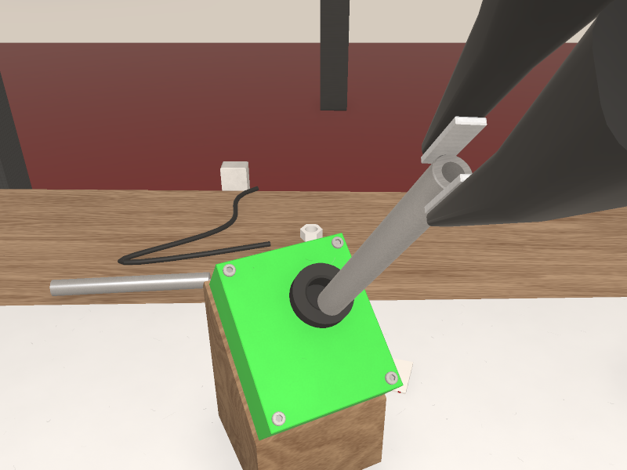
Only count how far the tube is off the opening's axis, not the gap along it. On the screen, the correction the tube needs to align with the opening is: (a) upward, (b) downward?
(a) upward
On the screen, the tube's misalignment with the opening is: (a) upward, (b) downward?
(b) downward
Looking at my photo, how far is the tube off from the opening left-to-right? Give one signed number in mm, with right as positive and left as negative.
+1.4 mm
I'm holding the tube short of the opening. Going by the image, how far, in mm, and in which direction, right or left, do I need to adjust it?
1.4 mm, left
